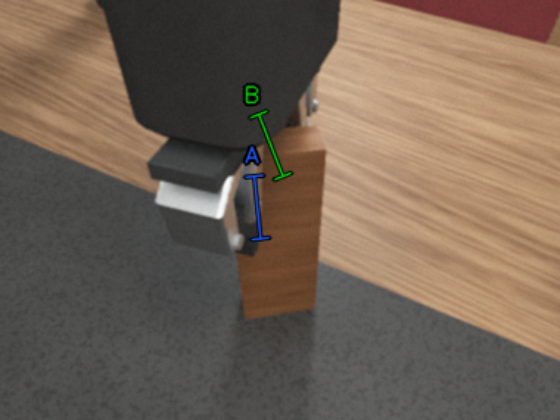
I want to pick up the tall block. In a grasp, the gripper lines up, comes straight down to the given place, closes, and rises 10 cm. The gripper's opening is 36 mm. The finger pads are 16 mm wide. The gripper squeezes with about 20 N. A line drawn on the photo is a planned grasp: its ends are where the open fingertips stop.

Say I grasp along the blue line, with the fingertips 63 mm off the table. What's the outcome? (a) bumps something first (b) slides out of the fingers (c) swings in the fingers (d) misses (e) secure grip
e
